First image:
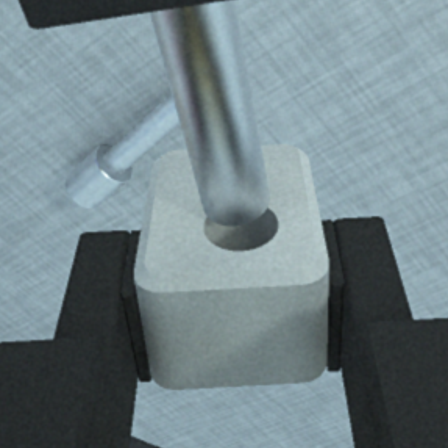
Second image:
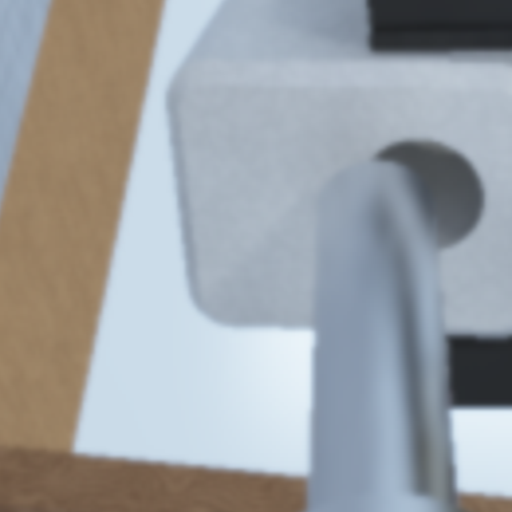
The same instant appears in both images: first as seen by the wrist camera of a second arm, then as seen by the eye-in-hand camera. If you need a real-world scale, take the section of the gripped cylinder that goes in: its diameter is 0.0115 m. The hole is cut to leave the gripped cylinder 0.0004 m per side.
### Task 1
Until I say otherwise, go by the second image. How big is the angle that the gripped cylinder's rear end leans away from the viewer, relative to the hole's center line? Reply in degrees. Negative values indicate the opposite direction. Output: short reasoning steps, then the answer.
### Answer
Tip at (375, 210)
30 mm back along its center line: (380, 416)
If it were straight, that would be at (321, 385)
The difference has a component of 17.5 px away from the viewer
At about 10.21 px/mm, that's 17.5 / 10.21 = 1.7 mm
Its rear end leans asin(1.7 / 30) = 3° that way, so its tip points toward the viewer
=> 3
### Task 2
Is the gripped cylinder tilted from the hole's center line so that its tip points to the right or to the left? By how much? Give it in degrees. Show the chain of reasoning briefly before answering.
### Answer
Tip at (375, 210)
30 mm back along its center line: (380, 416)
If it were straight, that would be at (321, 385)
The difference has a component of 65.8 px to the right
At about 12.44 px/mm, that's 65.8 / 12.44 = 5.3 mm
Its rear end leans asin(5.3 / 30) = 10° that way, so its tip points to the left
=> 10° left
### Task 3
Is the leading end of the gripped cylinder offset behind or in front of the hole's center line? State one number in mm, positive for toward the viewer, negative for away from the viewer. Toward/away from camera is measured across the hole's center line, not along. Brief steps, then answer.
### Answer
The second image: tip at (375, 210), hole at (421, 196)
The first image: tip at (236, 199), hole at (241, 225)
Let g be the gap along the axis, d the offset away from the second image's camera, and s the offset to the right in the second image
s ≈ -3.8 mm
In the second image it looks 2.4 mm out along the axis: 0.47 g + 0.88 d + 0.02 s = 2.4
In the first image it looks 4.2 mm out along the axis: 0.77 g + 0.2 d - 0.61 s = 4.2
Solving: g = 2.0 mm, d = 1.8 mm
=> -1.8
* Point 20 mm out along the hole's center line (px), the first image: (234, 119)
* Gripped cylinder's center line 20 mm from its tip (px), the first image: (215, 107)
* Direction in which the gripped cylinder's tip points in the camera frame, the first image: [0.15, 0.79, 0.59]
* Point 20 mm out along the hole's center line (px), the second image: (393, 302)
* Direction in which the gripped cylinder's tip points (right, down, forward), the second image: [-0.03, -0.53, 0.85]
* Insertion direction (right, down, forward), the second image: [0.12, -0.44, 0.89]
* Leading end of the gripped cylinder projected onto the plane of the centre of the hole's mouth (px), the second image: (378, 201)
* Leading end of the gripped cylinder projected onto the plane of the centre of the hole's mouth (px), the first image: (236, 209)
